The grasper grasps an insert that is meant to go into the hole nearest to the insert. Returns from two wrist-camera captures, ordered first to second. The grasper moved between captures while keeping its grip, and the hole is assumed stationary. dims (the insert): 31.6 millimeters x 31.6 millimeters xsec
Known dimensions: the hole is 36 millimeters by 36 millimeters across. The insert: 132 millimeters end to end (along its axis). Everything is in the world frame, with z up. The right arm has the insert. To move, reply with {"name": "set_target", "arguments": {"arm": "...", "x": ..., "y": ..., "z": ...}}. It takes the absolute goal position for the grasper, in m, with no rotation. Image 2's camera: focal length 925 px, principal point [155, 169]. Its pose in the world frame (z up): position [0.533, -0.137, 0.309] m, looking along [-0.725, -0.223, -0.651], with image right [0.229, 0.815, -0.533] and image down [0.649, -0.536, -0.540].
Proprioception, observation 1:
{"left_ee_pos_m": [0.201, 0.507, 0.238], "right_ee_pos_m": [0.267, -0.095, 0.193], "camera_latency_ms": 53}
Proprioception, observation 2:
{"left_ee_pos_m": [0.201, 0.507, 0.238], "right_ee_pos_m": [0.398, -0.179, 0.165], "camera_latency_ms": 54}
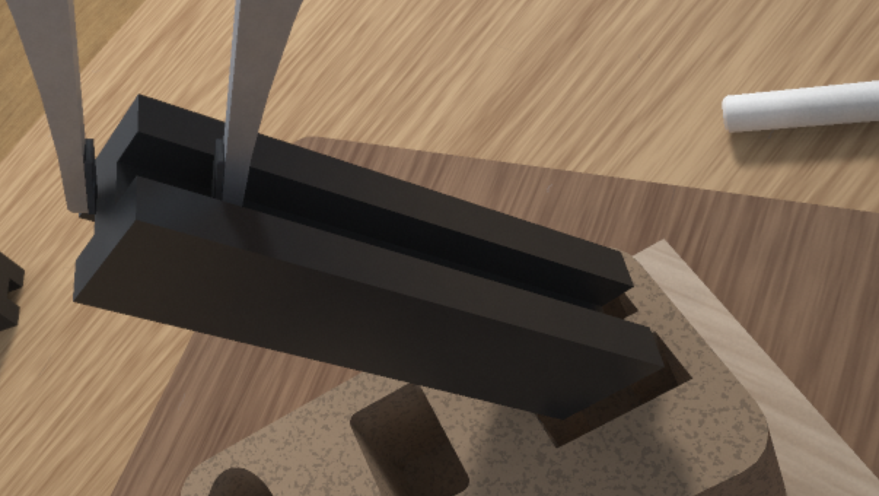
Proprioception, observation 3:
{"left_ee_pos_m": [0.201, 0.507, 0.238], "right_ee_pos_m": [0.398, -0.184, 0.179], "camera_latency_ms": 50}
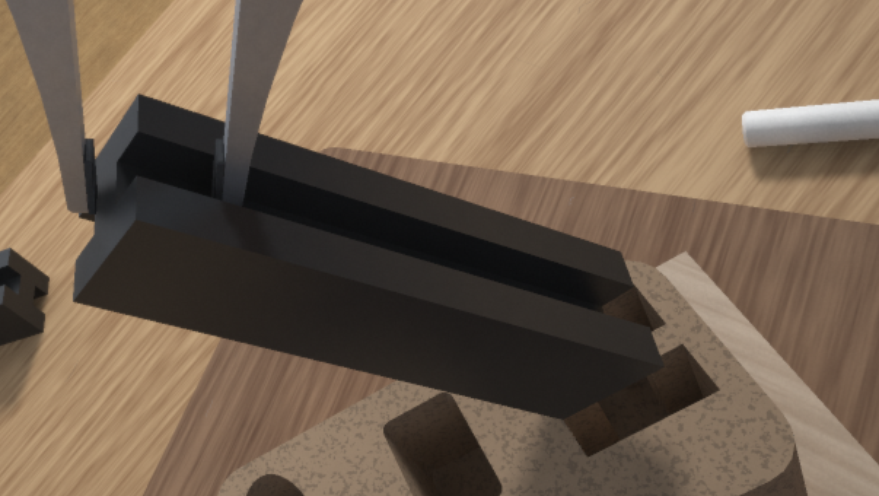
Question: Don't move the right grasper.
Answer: {"name": "set_target", "arguments": {"arm": "right", "x": 0.398, "y": -0.184, "z": 0.179}}
